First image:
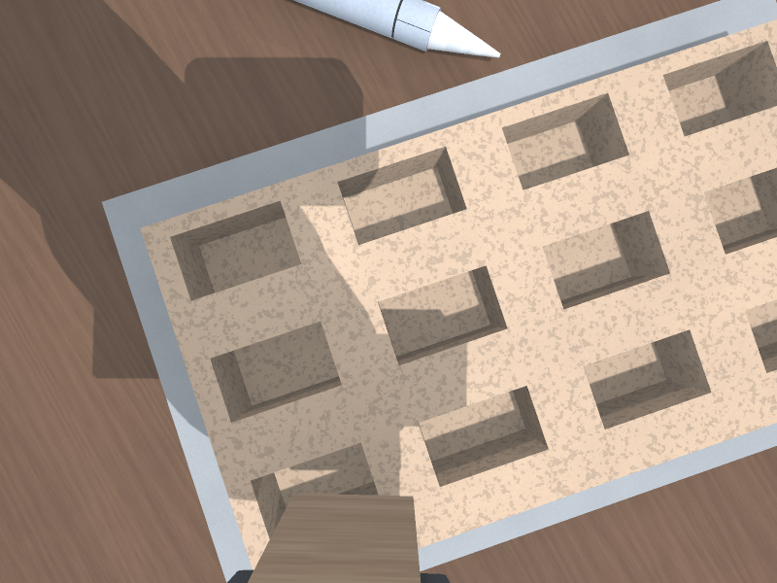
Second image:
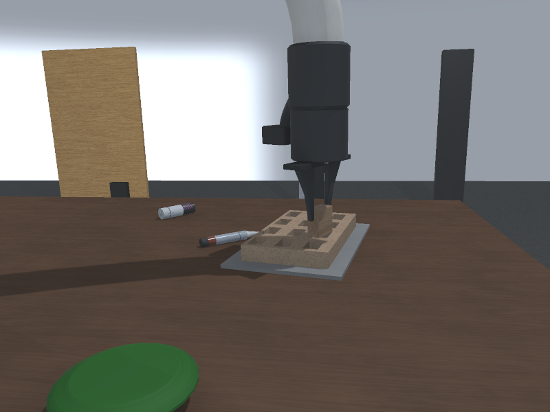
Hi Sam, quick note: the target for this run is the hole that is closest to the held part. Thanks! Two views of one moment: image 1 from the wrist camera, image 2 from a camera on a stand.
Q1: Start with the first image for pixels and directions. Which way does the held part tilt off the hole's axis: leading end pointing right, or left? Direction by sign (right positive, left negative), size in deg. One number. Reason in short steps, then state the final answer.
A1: Leading end at (353, 526)
20 mm back along its center line: (343, 578)
If it were straight, that would be at (346, 577)
The difference has a component of 3.0 px left
At about 4.67 px/mm, that's 3.0 / 4.67 = 0.6 mm
Its rear end leans asin(0.6 / 20) = 2° that way, so its leading end points right
=> +2
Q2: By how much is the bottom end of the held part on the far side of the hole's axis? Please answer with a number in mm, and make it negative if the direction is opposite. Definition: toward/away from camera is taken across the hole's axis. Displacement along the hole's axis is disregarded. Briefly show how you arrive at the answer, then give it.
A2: The first image: leading end at (353, 526), hole at (316, 493)
The second image: leading end at (320, 234), hole at (313, 245)
Let g be the gap along the axis, d the offset away from the first image's camera, and s the offset to the right in the first image
s ≈ 11.8 mm
In the first image it looks 4.5 mm out along the axis: 0.44 g + 0.9 d - 0.09 s = 4.5
In the second image it looks 13.9 mm out along the axis: 0.95 g - 0.22 d + 0.21 s = 13.9
Solving: g = 12.1 mm, d = 0.3 mm
=> +0.3
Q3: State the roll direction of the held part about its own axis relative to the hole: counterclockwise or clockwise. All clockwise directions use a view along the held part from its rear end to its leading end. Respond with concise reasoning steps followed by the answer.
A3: Across its leading end, its midline runs from (295, 525) to (410, 527)
Matched to the hole, that would run from (298, 544) to (407, 508)
So it's rolled about 19° clockwise
=> clockwise
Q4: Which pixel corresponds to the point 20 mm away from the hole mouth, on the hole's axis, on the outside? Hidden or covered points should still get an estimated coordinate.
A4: (303, 532)
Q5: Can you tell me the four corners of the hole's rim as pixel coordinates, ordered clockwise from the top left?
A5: (250, 480), (361, 442), (382, 507), (271, 545)
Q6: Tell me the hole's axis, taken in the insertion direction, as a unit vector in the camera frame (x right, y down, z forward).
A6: [-0.02, 0.02, 1.00]
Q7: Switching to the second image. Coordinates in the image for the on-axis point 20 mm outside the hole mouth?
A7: (313, 229)
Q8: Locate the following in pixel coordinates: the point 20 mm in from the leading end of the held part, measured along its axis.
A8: (320, 219)
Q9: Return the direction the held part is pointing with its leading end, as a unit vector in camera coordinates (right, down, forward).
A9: [0.03, 0.97, 0.25]
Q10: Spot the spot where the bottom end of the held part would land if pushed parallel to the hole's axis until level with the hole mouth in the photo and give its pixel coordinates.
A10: (320, 243)
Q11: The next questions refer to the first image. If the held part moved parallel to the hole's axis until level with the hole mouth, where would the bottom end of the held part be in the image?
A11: (355, 503)
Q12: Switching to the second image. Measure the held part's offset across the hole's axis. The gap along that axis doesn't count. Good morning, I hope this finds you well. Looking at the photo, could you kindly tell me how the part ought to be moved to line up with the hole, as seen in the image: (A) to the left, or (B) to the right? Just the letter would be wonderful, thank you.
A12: A
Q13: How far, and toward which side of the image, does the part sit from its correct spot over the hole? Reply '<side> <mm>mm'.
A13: right 8.6mm
